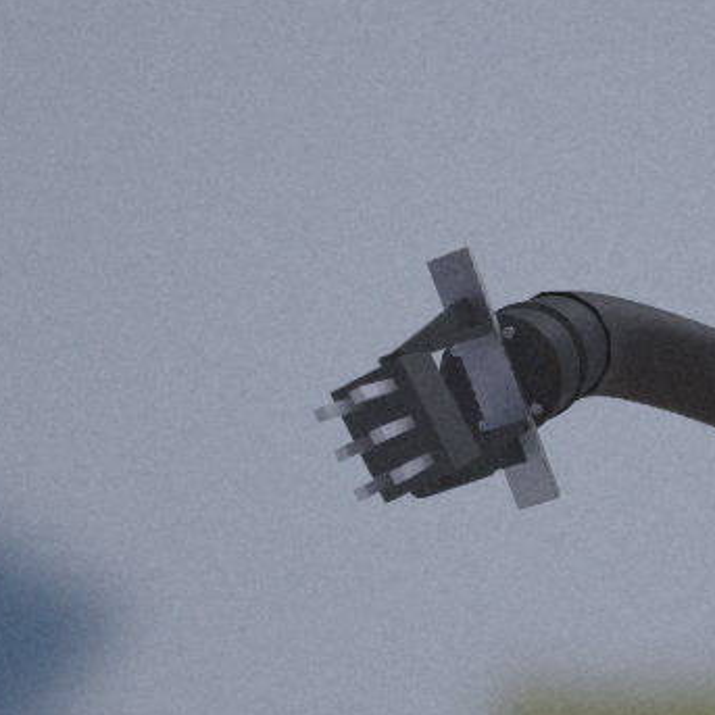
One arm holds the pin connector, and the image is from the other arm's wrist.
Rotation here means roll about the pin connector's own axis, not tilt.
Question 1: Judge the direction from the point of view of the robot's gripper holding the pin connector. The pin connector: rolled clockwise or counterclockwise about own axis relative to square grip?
clockwise
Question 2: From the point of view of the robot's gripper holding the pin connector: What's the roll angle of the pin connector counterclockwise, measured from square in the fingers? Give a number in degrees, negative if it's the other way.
-7
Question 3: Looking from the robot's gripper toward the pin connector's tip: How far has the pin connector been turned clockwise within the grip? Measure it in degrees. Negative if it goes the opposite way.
7
